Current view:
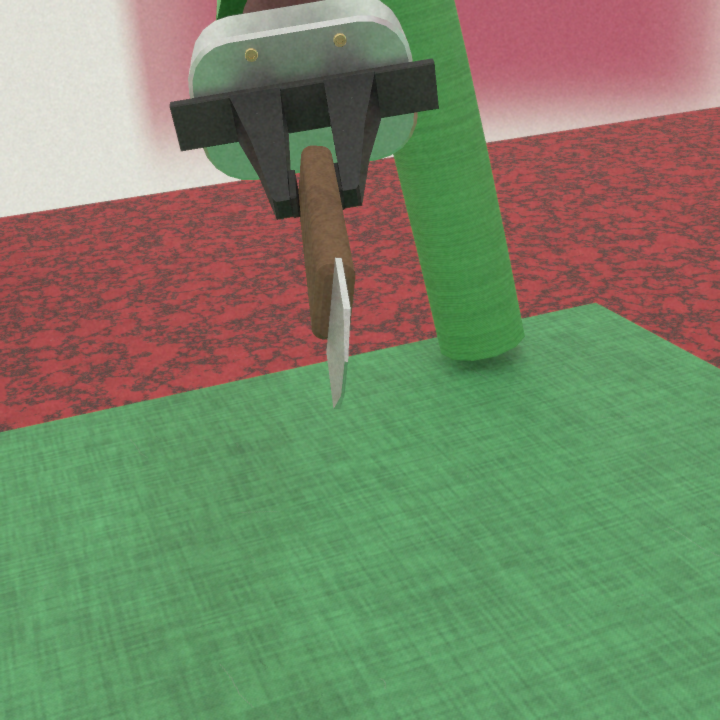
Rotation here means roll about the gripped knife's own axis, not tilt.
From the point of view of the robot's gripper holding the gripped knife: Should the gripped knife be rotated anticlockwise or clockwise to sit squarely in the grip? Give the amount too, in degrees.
clockwise, 14°

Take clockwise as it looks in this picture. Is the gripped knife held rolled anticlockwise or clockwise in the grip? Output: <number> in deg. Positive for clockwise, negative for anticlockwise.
+14

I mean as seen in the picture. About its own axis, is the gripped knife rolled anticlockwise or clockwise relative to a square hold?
clockwise
